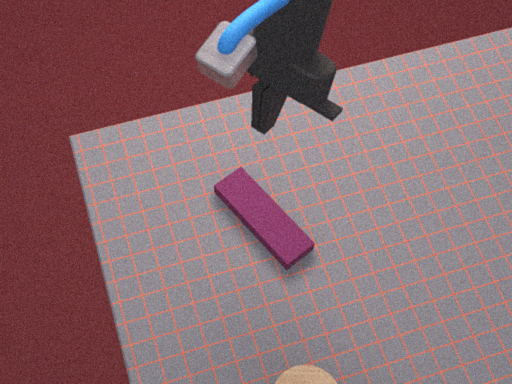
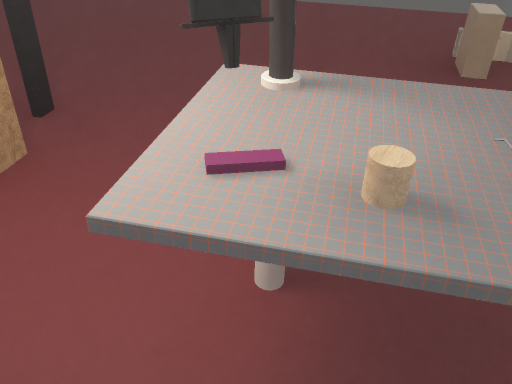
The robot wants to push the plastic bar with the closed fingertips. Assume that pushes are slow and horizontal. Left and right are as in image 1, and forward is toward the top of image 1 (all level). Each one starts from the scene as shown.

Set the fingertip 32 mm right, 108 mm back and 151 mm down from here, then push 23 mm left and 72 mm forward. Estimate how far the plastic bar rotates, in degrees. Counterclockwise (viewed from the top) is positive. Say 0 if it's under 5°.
12

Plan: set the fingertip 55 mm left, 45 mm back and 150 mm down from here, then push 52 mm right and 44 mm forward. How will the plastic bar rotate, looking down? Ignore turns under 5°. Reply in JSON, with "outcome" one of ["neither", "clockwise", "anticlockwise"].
{"outcome": "clockwise"}
